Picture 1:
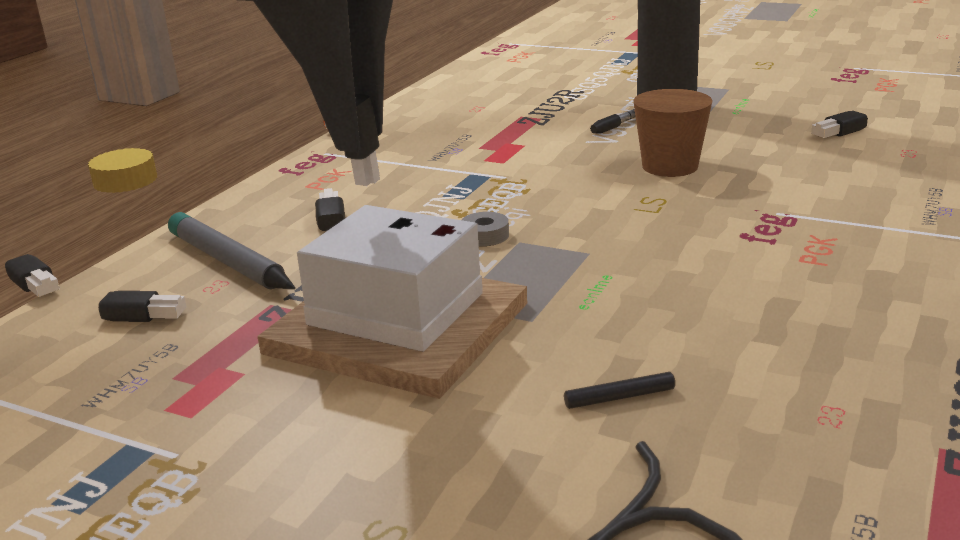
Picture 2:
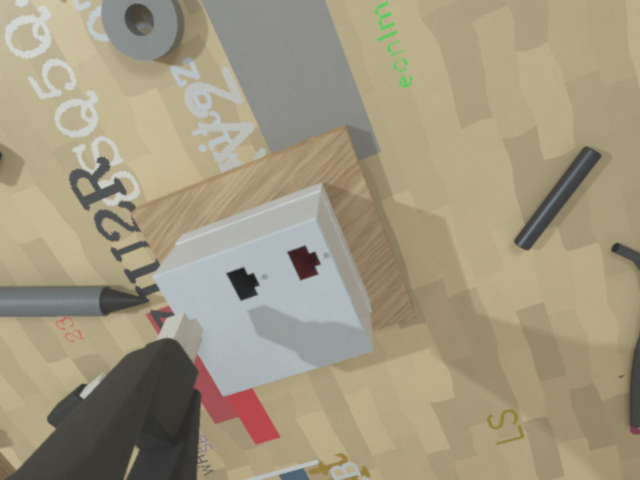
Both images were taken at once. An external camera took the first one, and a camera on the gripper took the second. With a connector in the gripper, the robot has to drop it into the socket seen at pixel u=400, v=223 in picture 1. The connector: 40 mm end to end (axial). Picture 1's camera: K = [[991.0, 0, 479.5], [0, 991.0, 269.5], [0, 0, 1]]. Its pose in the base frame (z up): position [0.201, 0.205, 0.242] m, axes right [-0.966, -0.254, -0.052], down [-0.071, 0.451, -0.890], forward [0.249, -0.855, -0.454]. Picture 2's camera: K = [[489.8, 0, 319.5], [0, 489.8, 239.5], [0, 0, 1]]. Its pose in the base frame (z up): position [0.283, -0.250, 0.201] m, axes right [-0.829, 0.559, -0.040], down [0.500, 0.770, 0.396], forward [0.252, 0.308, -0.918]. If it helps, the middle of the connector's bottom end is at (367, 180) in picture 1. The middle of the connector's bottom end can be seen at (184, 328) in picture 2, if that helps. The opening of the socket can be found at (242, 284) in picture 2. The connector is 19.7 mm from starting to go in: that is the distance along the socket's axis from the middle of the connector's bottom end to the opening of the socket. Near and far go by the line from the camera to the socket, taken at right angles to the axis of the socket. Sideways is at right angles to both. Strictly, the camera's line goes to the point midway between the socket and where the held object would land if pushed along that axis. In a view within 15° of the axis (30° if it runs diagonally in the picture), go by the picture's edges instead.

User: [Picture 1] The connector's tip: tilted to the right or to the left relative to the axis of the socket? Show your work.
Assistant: Tip at (367, 180)
20 mm back along its center line: (360, 141)
If it were straight, that would be at (363, 140)
The difference has a component of 2.5 px to the left
At about 2.16 px/mm, that's 2.5 / 2.16 = 1.2 mm
Its rear end leans asin(1.2 / 20) = 3° that way, so its tip points to the right
=> Right
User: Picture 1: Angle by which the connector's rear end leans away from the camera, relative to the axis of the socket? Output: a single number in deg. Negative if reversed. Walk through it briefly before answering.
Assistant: Tip at (367, 180)
20 mm back along its center line: (360, 141)
If it were straight, that would be at (363, 140)
The difference has a component of 1.1 px nearer to the camera
At about 0.71 px/mm, that's 1.1 / 0.71 = 1.5 mm
Its rear end leans asin(1.5 / 20) = 4° that way, so its tip points further from the camera
=> -4
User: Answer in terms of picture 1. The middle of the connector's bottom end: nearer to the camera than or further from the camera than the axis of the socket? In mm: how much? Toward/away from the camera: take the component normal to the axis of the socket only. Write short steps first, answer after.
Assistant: Picture 1: tip at (367, 180), socket at (400, 223)
Picture 2: tip at (184, 328), socket at (242, 284)
Let g be the gap along the axis, d the offset away from picture 1's camera, and s the offset to the right in picture 1
s ≈ -13.4 mm
In picture 1 it looks 21.8 mm out along the axis: 0.91 g + 0.41 d + 0.01 s = 21.8
In picture 2 it looks -12.1 mm across the axis (right is positive): -0.98 d + 0.21 s = -12.1
Solving: g = 19.8 mm, d = 9.5 mm
=> 9.5 mm further
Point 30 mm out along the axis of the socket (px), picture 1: (394, 164)
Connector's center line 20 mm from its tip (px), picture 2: (167, 372)
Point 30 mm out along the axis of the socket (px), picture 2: (223, 332)
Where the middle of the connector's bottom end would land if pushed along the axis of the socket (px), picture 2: (200, 297)
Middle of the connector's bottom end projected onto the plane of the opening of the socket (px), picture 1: (371, 218)
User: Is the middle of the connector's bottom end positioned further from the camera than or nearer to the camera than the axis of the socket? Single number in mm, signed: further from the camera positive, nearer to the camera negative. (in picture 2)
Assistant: 11.9
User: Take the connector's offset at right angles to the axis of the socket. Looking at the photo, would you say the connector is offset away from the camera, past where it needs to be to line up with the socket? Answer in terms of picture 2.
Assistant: Yes
